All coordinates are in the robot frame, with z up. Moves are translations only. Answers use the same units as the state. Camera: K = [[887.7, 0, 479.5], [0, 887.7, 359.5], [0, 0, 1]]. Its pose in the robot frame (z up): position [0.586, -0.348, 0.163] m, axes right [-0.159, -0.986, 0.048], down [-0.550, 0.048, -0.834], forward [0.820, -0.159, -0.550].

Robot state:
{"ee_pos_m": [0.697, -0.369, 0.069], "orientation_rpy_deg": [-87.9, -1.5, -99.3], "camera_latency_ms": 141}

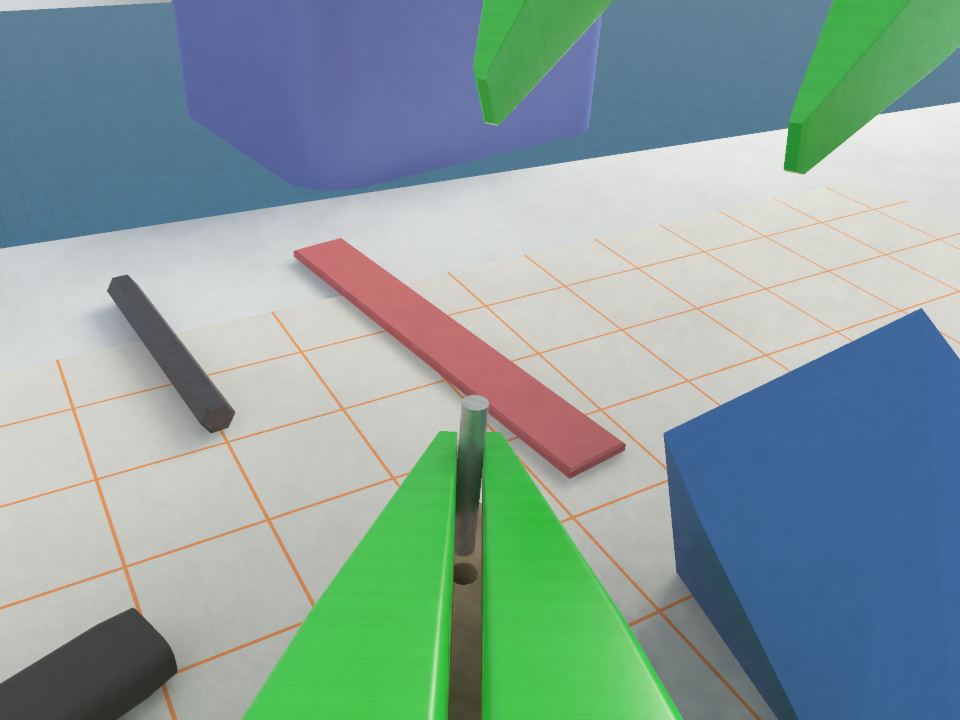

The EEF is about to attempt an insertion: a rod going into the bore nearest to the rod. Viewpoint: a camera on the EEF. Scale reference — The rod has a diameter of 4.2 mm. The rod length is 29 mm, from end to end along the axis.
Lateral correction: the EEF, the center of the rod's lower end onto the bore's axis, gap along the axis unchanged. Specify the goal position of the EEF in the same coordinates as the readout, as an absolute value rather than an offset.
[0.696, -0.369, 0.069]
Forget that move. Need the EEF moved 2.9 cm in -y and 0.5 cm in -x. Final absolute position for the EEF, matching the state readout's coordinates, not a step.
[0.692, -0.398, 0.069]
